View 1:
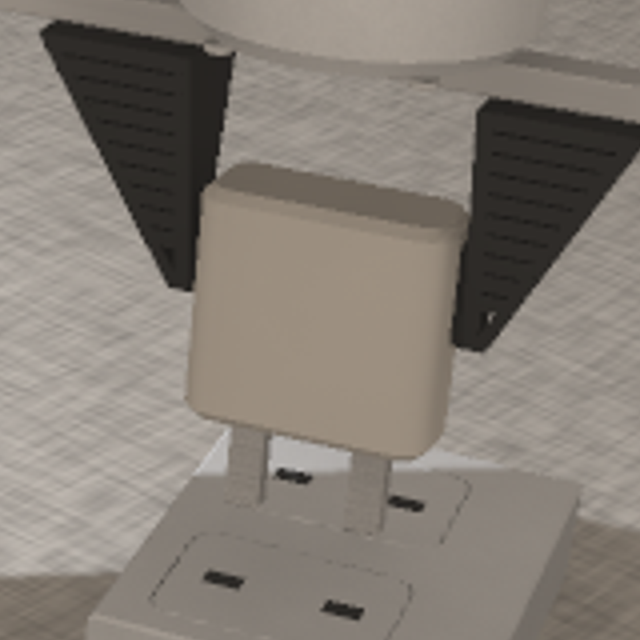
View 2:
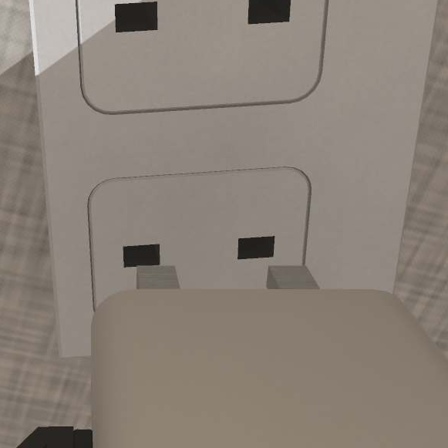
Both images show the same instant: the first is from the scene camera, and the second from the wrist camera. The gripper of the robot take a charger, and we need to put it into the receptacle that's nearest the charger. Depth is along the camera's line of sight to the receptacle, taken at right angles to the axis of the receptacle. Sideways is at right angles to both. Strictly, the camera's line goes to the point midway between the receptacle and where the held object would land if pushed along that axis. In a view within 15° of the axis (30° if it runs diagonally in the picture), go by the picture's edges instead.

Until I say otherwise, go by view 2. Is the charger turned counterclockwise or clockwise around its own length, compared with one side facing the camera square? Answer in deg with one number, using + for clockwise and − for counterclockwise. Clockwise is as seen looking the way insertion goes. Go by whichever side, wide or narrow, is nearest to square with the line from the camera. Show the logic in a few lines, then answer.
Across its leading end, its midline runs from (136, 274) to (303, 274)
Square to the camera, that would run from (141, 299) to (301, 247)
So it's rolled about 21° clockwise
=> 21

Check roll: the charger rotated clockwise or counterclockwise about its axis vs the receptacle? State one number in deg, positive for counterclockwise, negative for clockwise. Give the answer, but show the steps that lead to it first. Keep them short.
Across its leading end, its midline runs from (136, 274) to (303, 274)
Matched to the receptacle, that would run from (136, 278) to (304, 270)
So it's rolled about 3° clockwise
=> -3

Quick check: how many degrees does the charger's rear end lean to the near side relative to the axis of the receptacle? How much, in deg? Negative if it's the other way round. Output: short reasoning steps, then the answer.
If it were straight, the charger would be seen about 36° from end-on
It's seen about 34° from end-on
Its rear end leans 36 - 34 = 2° to the near side, so its leading end points to the far side
=> 2

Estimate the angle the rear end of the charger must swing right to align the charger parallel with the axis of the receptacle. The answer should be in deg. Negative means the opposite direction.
2

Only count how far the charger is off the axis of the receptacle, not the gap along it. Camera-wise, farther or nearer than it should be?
Nearer

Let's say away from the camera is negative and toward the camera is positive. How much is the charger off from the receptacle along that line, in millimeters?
+3.6 mm
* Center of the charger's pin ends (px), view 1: (303, 516)
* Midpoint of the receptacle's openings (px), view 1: (283, 595)
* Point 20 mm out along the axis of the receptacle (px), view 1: (297, 495)
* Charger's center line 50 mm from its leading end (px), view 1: (332, 250)
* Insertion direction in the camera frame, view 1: [-0.08, 0.88, 0.46]
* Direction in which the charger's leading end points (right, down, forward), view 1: [-0.05, 0.90, 0.43]
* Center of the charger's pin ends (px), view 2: (220, 274)
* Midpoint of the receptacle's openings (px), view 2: (198, 251)
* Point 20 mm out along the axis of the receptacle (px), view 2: (224, 316)
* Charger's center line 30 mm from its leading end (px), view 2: (265, 401)
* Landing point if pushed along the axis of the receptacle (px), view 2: (202, 232)
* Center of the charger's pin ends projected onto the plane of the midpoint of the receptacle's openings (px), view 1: (292, 585)
